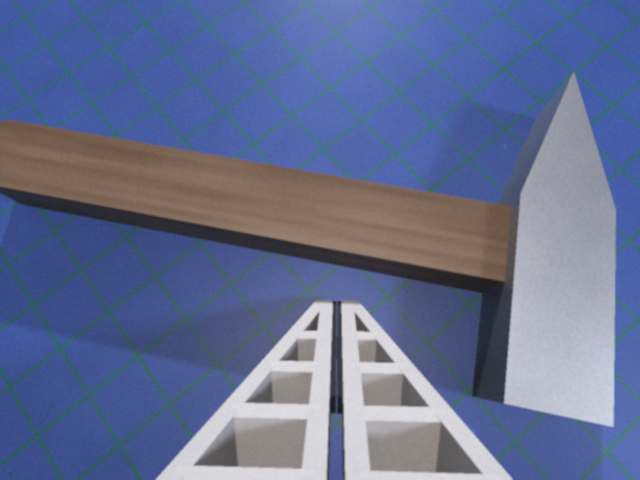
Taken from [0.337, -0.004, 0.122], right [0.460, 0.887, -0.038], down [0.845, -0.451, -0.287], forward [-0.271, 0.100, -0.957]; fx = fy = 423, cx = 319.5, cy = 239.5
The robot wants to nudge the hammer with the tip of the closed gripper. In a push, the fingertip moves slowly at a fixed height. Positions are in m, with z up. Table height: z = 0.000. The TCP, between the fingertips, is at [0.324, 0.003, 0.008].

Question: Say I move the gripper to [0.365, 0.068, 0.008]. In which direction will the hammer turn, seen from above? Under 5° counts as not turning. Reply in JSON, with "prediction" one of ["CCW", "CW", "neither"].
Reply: {"prediction": "CCW"}

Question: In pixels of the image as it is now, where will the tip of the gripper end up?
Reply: [632, 332]

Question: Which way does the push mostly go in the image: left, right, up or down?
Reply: right

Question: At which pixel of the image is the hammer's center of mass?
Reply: [509, 260]

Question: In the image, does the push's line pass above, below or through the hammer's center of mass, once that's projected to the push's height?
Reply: Below it
